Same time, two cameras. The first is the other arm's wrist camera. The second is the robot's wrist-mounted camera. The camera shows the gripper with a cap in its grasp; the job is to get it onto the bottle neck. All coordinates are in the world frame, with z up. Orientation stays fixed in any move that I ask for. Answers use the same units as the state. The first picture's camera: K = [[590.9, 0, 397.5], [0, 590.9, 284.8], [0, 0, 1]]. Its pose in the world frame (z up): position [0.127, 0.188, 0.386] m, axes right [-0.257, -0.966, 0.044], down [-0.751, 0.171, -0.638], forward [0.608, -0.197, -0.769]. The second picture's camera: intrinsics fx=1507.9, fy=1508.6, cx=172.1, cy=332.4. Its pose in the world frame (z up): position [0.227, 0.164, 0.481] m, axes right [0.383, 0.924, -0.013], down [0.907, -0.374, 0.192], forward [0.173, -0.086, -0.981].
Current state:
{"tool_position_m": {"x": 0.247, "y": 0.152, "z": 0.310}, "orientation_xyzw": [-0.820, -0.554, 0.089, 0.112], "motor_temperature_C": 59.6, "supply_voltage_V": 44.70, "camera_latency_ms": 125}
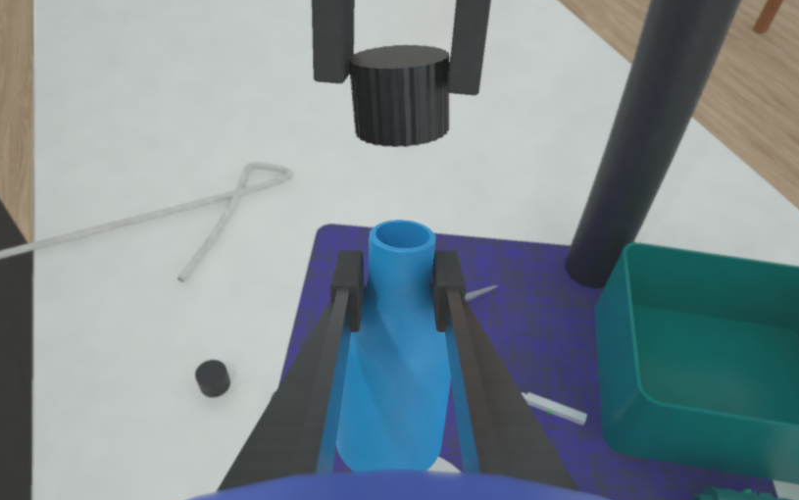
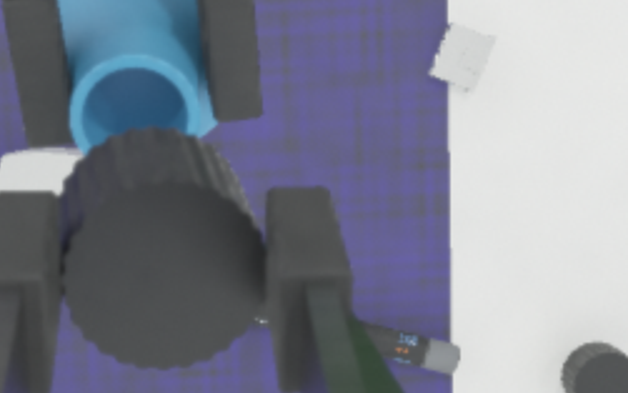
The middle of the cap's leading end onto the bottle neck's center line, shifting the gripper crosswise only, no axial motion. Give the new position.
{"x": 0.244, "y": 0.151, "z": 0.311}

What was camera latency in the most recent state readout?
125 ms

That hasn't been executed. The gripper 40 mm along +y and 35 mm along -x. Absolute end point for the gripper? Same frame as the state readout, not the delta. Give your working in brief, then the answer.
Now at {"x": 0.247, "y": 0.152, "z": 0.310}
Move by {"x": -0.035, "y": 0.040, "z": 0.000}
x: 0.247 - 0.035 = 0.212
y: 0.152 + 0.040 = 0.192
z: 0.310 + 0.000 = 0.310
So: {"x": 0.212, "y": 0.192, "z": 0.310}
